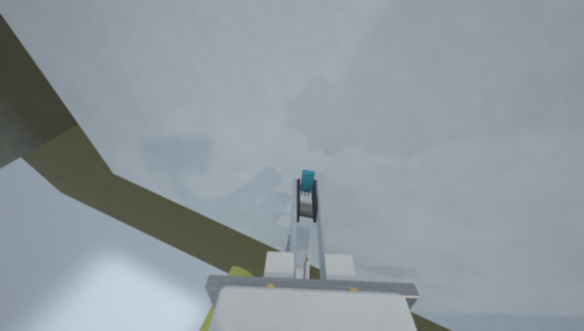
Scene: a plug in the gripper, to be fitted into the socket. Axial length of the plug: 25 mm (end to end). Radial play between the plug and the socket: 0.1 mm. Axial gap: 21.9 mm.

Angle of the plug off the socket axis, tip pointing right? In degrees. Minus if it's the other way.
1
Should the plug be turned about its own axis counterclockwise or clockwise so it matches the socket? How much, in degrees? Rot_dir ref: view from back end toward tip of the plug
Hard to tell from this view: probably between 11° clockwise and 31° counterclockwise. A closer look or another angle would help.
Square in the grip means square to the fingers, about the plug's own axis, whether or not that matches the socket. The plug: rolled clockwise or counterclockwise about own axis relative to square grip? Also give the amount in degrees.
Hard to tell from this view: probably between 34° clockwise and 9° counterclockwise. I'd look again from closer, or from another side.
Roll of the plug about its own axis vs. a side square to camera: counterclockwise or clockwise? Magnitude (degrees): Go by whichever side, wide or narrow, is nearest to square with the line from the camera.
Unclear from this view: somewhere between 10° clockwise and 32° counterclockwise. A closer look or another angle would help.
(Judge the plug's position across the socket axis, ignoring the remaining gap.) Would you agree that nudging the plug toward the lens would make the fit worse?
Yes
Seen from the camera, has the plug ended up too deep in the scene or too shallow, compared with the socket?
Too shallow
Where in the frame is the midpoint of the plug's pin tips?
(304, 195)
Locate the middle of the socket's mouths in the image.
(306, 206)
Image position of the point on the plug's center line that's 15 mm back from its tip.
(307, 181)
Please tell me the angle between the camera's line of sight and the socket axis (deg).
38°
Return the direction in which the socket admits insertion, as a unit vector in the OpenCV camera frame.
[-0.08, 0.73, 0.67]
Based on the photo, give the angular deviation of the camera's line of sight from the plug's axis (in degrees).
40°
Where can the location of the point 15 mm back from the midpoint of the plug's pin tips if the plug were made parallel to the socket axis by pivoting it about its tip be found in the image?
(307, 181)
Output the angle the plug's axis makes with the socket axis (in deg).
1°
